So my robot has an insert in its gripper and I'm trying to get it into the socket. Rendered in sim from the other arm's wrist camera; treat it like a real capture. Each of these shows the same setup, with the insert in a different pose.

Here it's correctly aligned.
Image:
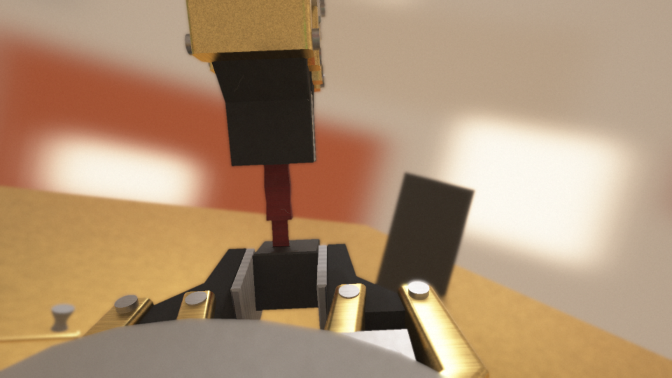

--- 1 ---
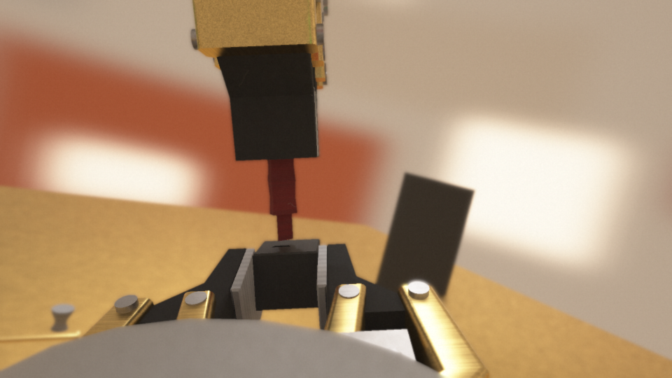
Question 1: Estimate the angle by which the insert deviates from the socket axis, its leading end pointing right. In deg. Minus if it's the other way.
0.0

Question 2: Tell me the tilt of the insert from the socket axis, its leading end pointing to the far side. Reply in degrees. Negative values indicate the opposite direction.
0.0

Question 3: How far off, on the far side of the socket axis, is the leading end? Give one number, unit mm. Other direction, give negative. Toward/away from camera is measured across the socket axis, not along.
+1.7

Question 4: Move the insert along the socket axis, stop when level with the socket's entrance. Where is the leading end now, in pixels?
(285, 244)

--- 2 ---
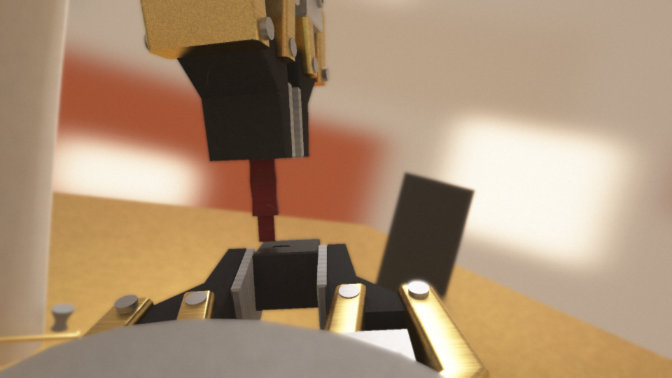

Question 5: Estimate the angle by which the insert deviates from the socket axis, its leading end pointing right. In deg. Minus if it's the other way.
+0.2

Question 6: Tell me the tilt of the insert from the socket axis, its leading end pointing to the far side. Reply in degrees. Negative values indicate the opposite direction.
+0.3

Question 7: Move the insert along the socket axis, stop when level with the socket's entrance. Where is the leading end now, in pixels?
(267, 246)

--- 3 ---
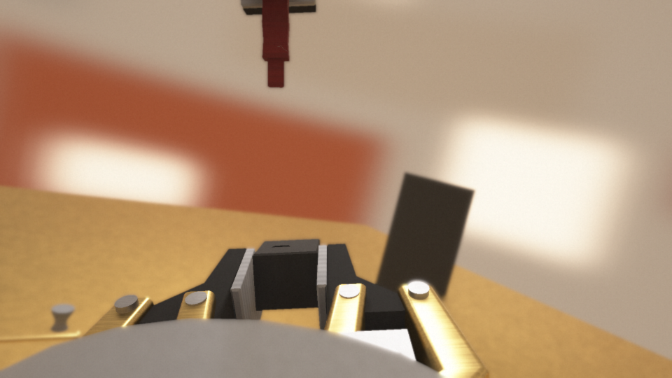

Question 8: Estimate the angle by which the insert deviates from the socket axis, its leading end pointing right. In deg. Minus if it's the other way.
-2.9

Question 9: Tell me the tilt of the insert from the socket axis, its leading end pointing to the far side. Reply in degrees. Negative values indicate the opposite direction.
-0.9

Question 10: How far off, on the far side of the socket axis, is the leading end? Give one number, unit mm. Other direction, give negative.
+1.1

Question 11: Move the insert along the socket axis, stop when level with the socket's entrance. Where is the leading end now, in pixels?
(285, 245)

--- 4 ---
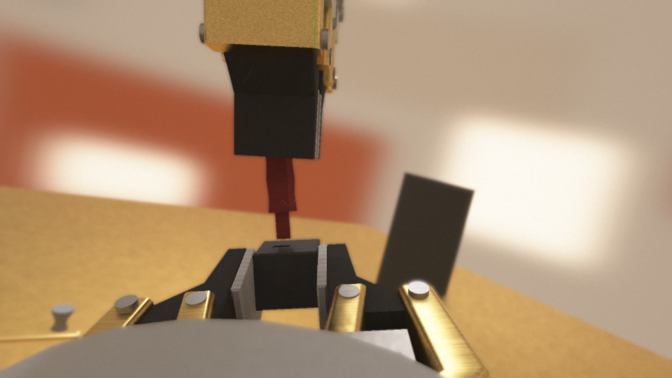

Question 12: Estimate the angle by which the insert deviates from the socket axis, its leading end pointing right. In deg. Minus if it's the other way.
+0.7

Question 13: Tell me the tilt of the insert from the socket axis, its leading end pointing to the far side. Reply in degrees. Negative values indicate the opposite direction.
-8.3

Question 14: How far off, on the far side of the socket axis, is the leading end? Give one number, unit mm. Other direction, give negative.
-0.7

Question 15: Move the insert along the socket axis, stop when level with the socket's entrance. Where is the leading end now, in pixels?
(285, 246)
